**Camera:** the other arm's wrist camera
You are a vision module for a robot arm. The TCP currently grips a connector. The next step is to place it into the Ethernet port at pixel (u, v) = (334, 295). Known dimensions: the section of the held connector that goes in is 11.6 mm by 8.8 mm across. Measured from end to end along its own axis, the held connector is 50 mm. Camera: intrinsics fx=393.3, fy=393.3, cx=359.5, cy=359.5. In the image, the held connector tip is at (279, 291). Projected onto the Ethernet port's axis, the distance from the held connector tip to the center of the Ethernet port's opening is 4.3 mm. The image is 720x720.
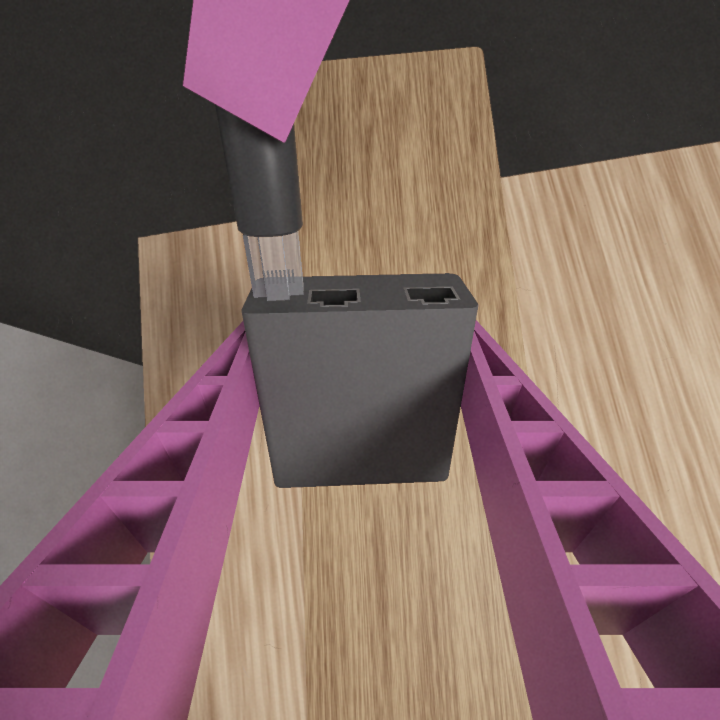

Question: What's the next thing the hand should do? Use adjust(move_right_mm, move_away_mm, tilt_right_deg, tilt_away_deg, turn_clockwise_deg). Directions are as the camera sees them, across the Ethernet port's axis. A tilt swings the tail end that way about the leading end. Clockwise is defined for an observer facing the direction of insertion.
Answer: adjust(13.6, 4.7, 0, 1, 5)
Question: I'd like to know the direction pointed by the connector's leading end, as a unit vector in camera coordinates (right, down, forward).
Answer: [0.01, 0.82, 0.57]
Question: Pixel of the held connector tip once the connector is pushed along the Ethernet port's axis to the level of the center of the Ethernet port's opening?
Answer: (281, 307)
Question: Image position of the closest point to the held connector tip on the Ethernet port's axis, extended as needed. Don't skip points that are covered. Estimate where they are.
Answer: (333, 280)
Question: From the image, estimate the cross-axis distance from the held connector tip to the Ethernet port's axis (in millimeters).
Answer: 14
